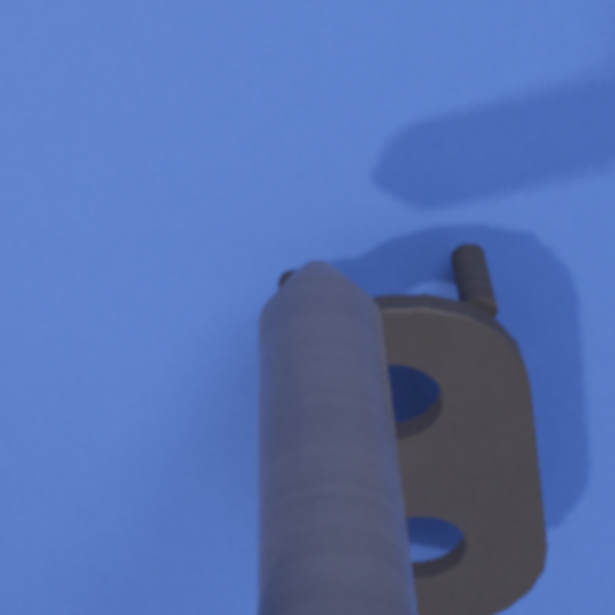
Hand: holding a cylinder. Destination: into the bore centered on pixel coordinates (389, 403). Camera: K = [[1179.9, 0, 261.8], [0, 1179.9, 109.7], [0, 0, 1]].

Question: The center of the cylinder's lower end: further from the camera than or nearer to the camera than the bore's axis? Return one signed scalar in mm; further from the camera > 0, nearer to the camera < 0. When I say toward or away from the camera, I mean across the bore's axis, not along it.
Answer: -26.9

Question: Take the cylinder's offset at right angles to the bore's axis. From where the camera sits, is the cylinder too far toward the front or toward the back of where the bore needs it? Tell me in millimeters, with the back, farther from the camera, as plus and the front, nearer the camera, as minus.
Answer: -26.9 mm

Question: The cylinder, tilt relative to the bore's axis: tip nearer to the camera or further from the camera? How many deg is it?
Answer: 0 degrees

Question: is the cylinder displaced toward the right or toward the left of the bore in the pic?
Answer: toward the left

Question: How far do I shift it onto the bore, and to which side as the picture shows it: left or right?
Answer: 8.1 mm to the right
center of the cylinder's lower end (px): (317, 275)
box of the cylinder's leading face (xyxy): [296, 259, 337, 290]
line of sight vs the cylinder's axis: 42 degrees
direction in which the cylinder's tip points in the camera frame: [0.00, -0.55, 0.83]
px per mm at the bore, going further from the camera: 4.9
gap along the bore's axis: 2.1 mm
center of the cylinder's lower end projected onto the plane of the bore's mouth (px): (316, 264)
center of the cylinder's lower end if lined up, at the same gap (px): (390, 415)
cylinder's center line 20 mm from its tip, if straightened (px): (323, 391)
